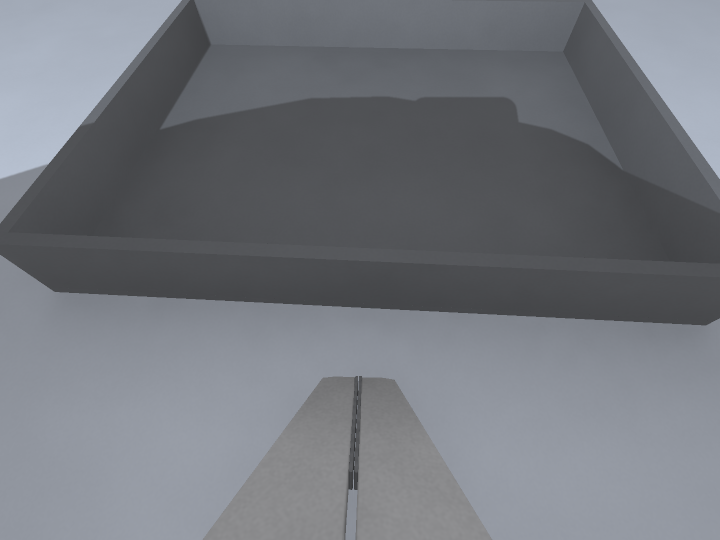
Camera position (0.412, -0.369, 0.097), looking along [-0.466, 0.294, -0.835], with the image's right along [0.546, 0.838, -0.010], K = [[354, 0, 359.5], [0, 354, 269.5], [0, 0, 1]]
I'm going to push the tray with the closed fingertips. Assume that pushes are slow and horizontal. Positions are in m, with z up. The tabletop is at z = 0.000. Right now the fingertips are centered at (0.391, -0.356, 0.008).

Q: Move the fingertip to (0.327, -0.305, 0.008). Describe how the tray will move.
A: It slides along with almost no turn.
